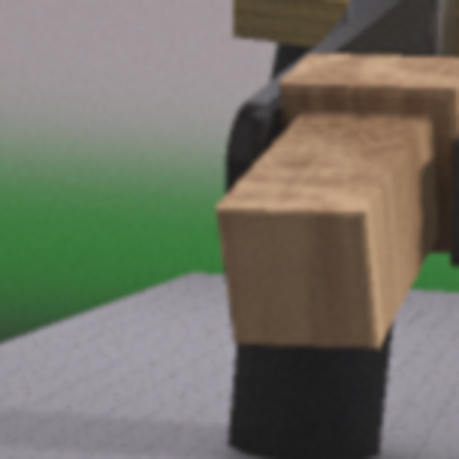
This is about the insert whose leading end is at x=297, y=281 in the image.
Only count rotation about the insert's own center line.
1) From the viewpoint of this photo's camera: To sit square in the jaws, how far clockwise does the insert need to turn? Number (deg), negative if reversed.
4
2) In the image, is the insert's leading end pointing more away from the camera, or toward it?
toward
